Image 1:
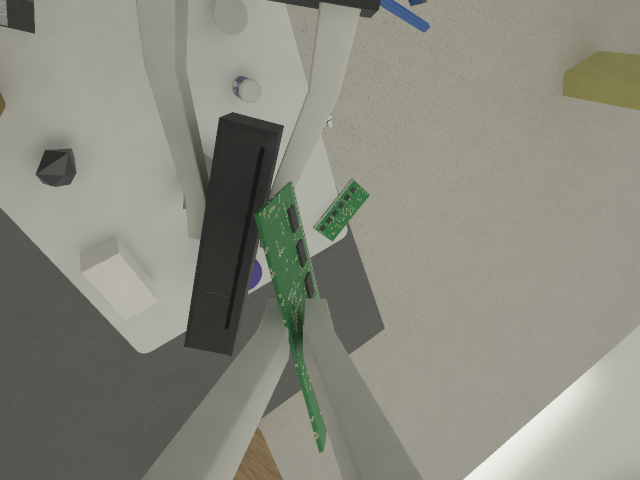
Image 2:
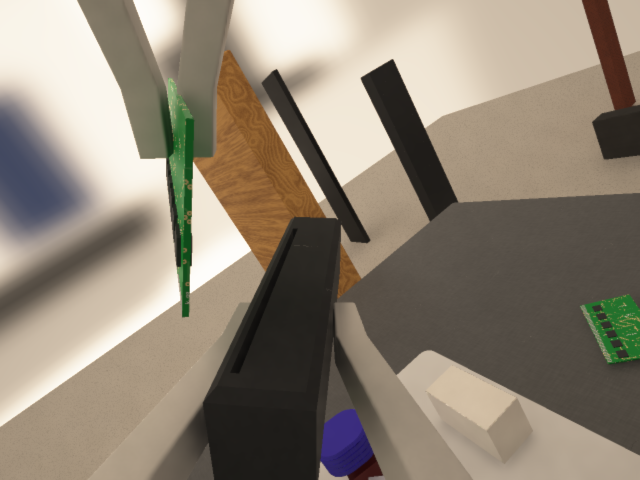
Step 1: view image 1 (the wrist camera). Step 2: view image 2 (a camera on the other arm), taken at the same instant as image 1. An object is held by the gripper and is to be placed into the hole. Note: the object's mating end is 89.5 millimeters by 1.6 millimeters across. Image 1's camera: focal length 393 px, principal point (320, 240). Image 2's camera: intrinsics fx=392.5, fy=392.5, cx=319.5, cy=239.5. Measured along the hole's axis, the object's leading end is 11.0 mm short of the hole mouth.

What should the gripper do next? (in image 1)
Swing the object's back end 8.8 degrees right, pivoting on its leading end. Twist it 26.8 degrees clockwise, as seen from its back end. Move the object 33.9 mm left and 4.8 mm towards the camera. Then push it straight in.
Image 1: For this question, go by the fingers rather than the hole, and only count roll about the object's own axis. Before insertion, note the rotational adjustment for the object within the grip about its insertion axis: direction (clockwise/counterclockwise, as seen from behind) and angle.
Clockwise, 12.2°
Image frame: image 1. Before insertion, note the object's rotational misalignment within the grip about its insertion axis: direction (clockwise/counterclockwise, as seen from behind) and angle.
Counterclockwise, 12.2°
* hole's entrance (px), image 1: (242, 246)
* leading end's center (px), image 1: (314, 282)
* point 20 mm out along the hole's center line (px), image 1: (233, 266)
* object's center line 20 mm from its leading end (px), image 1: (306, 305)
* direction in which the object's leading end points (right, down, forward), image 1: [0.14, -0.34, 0.93]
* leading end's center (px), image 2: (175, 238)
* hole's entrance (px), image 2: (274, 277)
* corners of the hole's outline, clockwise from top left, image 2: (292, 229), (297, 230), (241, 368), (232, 367)
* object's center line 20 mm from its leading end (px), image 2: (176, 181)
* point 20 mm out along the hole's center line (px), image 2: (272, 220)
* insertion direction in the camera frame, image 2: [0.00, 0.92, 0.39]
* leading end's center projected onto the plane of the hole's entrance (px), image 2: (180, 267)
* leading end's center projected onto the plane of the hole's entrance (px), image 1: (314, 271)
